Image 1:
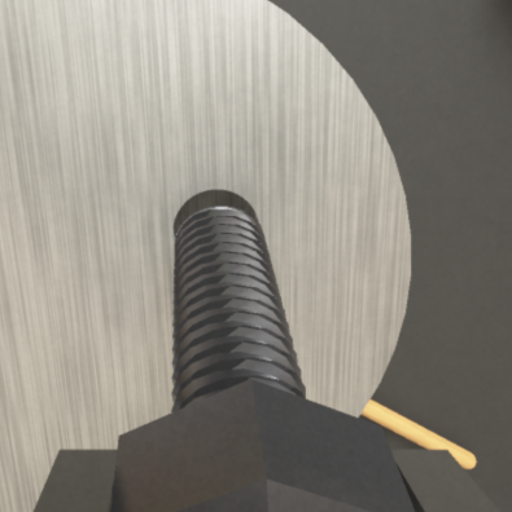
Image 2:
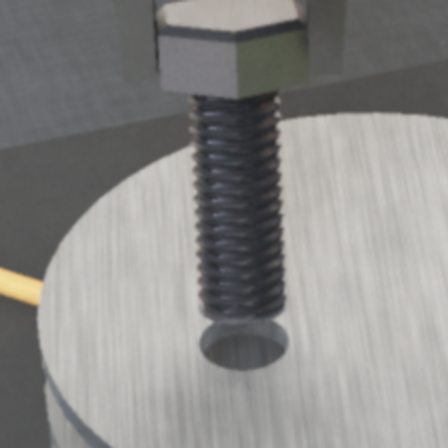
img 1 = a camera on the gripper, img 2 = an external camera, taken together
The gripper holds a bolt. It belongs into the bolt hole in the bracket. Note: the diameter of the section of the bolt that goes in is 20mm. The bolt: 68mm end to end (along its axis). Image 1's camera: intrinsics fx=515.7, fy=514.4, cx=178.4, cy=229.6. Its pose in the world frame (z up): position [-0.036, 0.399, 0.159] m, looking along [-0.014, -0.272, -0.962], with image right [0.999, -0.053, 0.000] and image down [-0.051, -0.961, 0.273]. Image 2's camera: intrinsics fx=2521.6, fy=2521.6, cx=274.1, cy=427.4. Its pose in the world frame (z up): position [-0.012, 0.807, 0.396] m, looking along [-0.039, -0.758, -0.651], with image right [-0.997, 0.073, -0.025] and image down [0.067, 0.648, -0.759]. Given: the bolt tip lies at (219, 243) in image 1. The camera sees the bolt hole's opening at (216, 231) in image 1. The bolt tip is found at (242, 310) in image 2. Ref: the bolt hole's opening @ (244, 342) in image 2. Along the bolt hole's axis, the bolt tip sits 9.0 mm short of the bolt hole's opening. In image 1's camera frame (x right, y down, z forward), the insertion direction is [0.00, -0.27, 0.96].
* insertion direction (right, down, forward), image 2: [0.03, 0.76, 0.65]
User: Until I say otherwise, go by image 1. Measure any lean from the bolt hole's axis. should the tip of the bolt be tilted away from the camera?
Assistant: yes
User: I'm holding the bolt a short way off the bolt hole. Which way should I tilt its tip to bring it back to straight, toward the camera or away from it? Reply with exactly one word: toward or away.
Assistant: away
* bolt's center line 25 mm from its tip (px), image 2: (238, 203)
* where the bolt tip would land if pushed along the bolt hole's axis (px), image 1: (216, 231)
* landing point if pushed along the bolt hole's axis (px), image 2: (244, 342)
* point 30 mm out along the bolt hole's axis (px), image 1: (227, 278)
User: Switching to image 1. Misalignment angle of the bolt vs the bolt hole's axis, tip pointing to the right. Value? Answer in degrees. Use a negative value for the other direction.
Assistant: 4
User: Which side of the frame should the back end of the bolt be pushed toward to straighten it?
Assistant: Right
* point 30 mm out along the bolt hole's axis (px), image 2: (239, 233)
